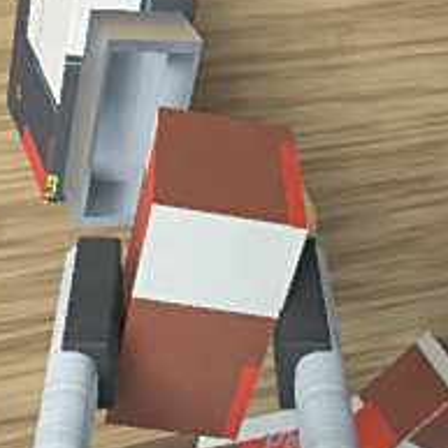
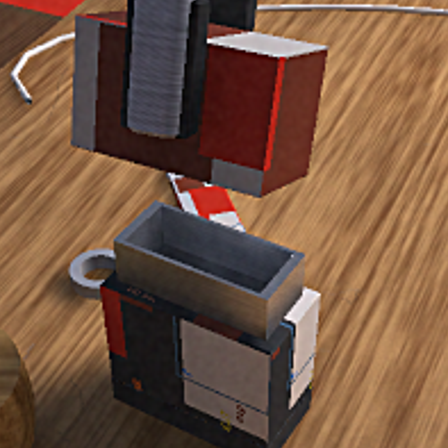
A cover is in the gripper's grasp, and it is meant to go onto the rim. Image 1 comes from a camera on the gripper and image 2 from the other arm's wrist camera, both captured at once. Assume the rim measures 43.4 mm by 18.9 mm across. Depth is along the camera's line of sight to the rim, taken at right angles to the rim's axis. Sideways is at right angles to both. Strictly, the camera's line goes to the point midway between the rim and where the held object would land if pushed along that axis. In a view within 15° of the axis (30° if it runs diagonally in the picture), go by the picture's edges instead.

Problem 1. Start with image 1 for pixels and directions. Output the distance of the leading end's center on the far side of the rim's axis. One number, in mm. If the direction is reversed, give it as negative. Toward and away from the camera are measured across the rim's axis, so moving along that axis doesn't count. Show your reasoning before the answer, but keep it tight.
Image 1: leading end at (198, 224), rim at (137, 137)
Image 2: leading end at (188, 161), rim at (208, 247)
Let g be the gap along the axis, d the offset away from image 1's camera, and s the offset to the right in image 1
s ≈ 2.1 mm
In image 1 it looks 18.9 mm out along the axis: 0.61 g + 0.79 d - 0.01 s = 18.9
In image 2 it looks 18.8 mm out along the axis: 0.78 g - 0.01 d - 0.63 s = 18.8
Solving: g = 25.8 mm, d = 4.0 mm
=> 4.0
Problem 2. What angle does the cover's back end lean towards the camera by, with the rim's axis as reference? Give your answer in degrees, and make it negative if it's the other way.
8
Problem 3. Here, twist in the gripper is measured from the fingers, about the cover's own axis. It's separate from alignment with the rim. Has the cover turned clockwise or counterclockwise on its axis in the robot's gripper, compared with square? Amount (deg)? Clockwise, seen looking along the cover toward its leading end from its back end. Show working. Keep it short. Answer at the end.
Across its leading end, its midline runs from (135, 214) to (260, 234)
Square in the fingers, that would run from (134, 224) to (261, 224)
So it's rolled about 11° clockwise
=> Clockwise, 11°
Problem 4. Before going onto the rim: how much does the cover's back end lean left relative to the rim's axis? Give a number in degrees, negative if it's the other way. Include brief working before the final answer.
Leading end at (198, 224)
20 mm back along its center line: (198, 302)
If it were straight, that would be at (239, 298)
The difference has a component of 37.7 px left
At about 6.15 px/mm, that's 37.7 / 6.15 = 6.1 mm
Its back end leans asin(6.1 / 20) = 18° that way, so its leading end points right
=> 18
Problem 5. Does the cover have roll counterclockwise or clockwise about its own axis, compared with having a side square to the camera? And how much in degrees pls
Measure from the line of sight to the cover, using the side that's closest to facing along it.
Clockwise, 12°
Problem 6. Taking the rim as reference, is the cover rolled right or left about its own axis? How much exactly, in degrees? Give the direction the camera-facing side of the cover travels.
0°
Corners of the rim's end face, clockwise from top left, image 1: (107, 39), (202, 41), (163, 223), (76, 228)
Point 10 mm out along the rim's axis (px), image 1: (152, 166)
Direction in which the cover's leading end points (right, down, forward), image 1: [0.00, -0.55, 0.84]
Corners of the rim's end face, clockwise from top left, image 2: (112, 240), (155, 200), (305, 254), (267, 300)
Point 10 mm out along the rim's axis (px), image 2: (207, 213)
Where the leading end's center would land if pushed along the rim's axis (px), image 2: (192, 253)
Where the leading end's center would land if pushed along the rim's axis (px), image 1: (154, 146)
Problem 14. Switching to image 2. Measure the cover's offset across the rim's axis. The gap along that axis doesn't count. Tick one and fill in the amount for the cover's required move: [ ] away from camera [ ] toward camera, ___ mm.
Away from camera, 2.2 mm
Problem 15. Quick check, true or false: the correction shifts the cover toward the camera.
False
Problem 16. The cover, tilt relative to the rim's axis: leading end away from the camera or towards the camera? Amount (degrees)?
Towards, 18°
